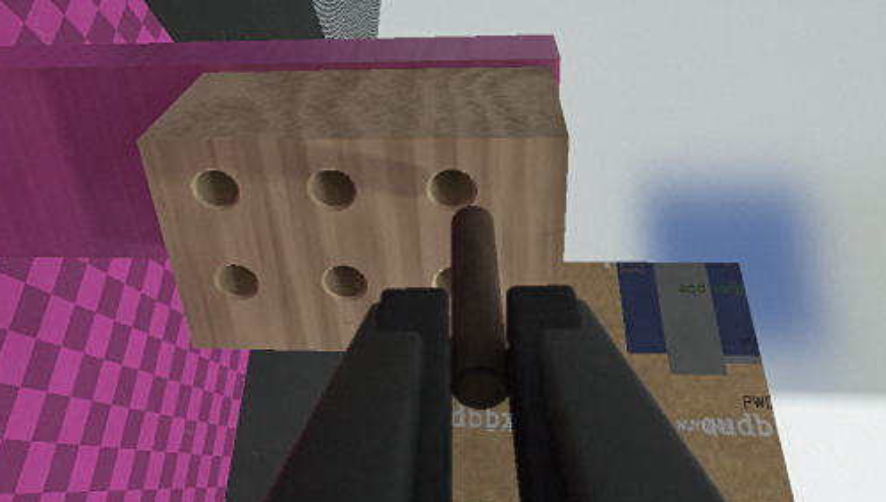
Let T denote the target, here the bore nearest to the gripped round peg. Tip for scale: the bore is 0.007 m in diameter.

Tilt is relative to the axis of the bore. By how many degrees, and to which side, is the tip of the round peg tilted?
2.4° to the left
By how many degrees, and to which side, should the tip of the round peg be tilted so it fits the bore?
2.4° to the right
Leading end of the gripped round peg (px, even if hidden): (472, 221)
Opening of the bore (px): (451, 190)
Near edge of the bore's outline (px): (452, 171)
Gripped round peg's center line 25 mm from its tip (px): (479, 356)
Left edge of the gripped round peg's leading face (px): (454, 220)
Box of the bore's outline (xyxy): [429, 171, 473, 208]
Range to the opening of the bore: 10.2 cm
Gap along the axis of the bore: 8 mm
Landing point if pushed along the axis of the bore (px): (473, 191)
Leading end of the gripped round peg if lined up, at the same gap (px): (449, 220)
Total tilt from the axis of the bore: 2.9°
